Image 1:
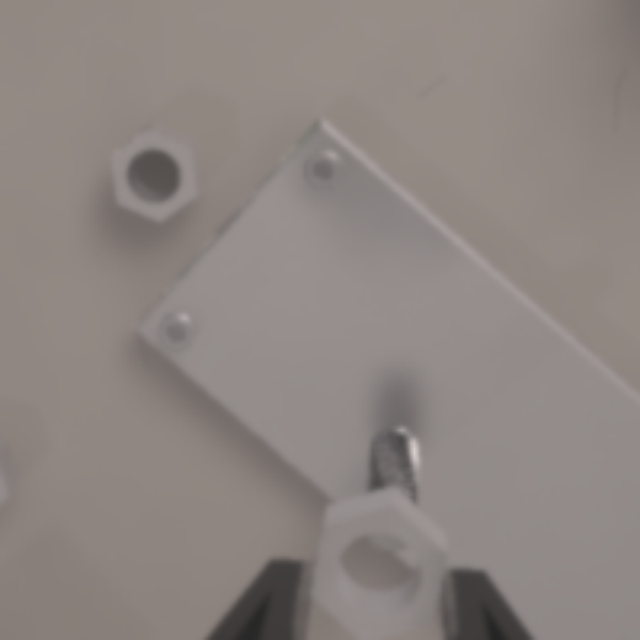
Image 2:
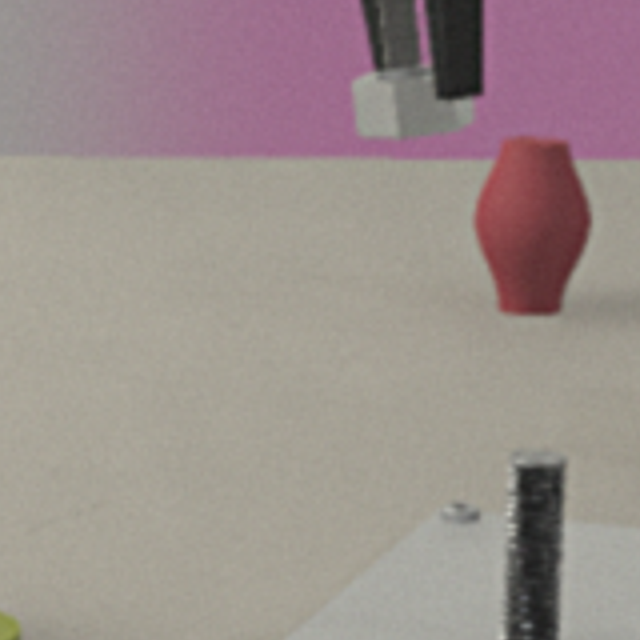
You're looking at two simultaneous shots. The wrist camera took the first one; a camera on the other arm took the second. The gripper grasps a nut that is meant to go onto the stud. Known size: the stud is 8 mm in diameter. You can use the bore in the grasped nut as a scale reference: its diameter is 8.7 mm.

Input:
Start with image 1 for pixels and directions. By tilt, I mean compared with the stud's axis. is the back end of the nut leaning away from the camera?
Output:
no
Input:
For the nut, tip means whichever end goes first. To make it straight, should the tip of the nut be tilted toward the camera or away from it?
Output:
The tip should be tilted 8° toward the camera.
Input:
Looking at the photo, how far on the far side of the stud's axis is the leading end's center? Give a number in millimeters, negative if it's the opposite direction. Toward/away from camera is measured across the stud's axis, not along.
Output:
-18.4
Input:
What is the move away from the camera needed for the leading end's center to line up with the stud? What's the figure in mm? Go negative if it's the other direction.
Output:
18.4
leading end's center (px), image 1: (378, 551)
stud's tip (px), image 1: (390, 527)
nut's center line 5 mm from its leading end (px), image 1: (378, 568)
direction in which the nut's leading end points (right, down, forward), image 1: [0.10, -0.05, 0.99]
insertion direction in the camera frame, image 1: [0.12, -0.18, 0.98]
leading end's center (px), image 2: (417, 129)
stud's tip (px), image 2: (537, 455)
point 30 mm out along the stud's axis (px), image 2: (546, 227)
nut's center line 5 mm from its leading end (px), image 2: (412, 88)
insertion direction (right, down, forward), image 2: [-0.04, 0.97, 0.24]
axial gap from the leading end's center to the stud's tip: 42.8 mm
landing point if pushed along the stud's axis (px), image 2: (408, 466)
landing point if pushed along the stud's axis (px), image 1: (390, 402)
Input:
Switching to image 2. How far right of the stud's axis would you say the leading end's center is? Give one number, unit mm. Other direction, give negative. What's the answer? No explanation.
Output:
-16.6
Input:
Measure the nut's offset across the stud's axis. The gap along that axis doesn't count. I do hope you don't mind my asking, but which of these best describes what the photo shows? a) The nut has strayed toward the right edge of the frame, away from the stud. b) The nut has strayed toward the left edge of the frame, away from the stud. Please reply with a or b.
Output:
b
